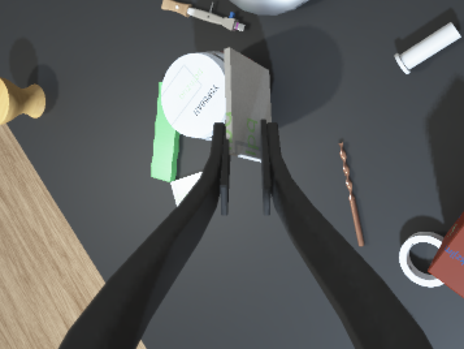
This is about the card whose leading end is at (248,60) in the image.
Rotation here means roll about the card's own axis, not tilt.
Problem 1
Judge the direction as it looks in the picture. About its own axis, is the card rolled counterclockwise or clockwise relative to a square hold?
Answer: counterclockwise
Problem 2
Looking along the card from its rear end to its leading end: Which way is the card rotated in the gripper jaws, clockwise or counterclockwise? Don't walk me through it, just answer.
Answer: counterclockwise
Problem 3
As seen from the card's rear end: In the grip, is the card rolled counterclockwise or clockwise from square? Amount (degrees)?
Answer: counterclockwise, 32°
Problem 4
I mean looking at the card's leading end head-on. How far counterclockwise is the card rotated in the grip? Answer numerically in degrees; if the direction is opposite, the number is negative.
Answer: -32
